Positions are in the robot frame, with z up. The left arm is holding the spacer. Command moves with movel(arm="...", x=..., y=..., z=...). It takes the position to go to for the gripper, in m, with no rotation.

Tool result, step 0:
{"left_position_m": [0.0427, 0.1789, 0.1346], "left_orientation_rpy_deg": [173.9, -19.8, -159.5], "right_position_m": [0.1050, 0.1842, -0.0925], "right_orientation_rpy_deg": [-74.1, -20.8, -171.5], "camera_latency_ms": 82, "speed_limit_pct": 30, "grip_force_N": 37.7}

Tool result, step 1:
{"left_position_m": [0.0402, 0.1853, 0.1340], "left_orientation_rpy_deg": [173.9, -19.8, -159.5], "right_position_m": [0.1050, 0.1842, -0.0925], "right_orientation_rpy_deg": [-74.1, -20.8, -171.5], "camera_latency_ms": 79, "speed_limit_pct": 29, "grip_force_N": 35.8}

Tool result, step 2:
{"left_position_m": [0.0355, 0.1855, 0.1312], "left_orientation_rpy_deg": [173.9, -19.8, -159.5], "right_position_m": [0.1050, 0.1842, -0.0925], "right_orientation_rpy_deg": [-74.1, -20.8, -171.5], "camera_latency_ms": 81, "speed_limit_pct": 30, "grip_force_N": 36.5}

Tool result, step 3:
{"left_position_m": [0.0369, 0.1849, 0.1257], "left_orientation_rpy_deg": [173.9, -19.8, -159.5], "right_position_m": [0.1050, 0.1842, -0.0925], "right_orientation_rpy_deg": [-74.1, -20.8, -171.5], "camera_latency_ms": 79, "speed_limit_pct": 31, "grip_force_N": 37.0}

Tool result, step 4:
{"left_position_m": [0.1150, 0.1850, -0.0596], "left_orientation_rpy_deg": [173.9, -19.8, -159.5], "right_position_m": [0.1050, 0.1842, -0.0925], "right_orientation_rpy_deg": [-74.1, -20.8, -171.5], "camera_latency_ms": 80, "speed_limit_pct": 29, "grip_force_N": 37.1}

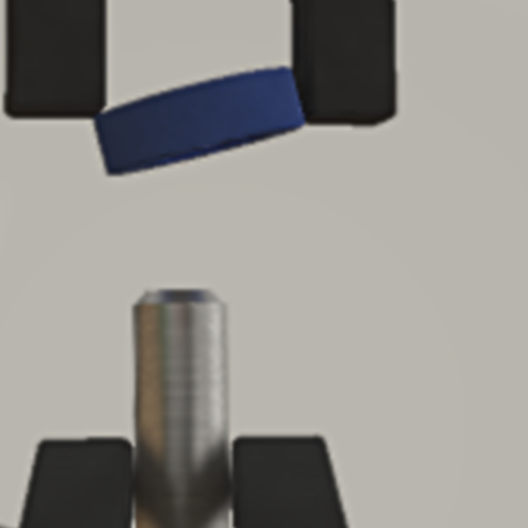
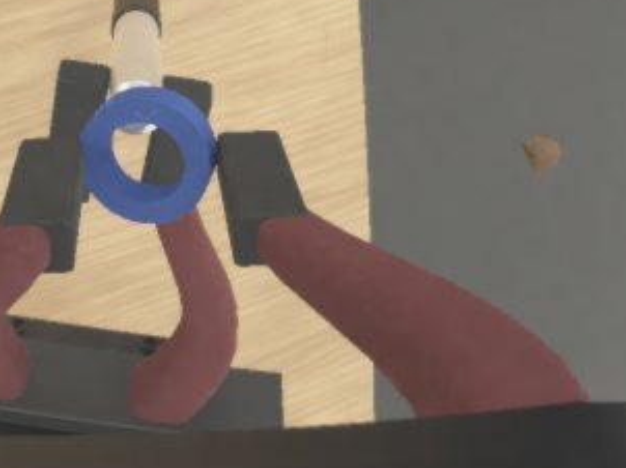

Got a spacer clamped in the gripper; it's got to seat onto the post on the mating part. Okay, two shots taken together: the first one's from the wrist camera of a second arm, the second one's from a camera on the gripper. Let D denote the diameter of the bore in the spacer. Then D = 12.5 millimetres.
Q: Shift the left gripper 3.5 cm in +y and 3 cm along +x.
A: movel(arm="left", x=0.1450, y=0.2200, z=-0.0596)

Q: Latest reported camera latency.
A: 80 ms
